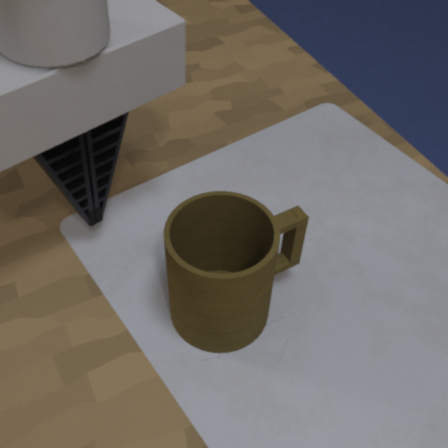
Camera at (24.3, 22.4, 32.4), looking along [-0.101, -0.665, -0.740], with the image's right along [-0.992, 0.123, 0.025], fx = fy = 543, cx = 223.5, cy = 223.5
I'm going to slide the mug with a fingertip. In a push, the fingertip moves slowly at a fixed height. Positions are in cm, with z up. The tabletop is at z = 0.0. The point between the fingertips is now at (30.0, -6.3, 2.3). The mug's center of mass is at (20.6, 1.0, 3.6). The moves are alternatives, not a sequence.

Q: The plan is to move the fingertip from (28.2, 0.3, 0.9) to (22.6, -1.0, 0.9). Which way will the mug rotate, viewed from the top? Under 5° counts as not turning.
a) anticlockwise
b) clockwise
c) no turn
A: b

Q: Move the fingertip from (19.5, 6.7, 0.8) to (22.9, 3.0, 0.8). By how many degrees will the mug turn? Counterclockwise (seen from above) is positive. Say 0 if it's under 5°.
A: -19

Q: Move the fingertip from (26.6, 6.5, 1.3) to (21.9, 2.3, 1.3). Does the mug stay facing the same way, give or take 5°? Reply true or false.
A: true

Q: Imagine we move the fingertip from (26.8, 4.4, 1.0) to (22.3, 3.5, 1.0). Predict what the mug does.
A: It slides, and turns counterclockwise by about 20° (seen from above).

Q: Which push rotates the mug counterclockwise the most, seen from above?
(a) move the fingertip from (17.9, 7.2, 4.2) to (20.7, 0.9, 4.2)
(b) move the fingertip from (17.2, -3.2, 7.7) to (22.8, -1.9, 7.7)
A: (b)

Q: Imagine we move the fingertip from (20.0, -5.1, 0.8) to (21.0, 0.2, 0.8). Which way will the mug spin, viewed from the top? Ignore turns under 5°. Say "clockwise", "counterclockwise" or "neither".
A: counterclockwise

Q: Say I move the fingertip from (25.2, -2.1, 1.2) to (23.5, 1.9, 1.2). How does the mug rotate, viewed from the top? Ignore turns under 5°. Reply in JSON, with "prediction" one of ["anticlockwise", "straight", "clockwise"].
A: {"prediction": "anticlockwise"}

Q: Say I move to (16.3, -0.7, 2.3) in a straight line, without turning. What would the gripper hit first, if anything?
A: The mug

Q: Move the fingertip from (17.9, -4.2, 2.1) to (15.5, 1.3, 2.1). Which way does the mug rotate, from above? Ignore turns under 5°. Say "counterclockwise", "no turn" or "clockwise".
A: clockwise

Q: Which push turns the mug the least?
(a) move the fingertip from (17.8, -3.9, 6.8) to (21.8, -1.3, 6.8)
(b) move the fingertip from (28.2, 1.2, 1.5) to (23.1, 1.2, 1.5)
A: (b)

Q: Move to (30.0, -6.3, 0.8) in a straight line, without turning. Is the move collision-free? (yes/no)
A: yes

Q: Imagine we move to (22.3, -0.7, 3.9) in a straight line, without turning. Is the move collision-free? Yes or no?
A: No
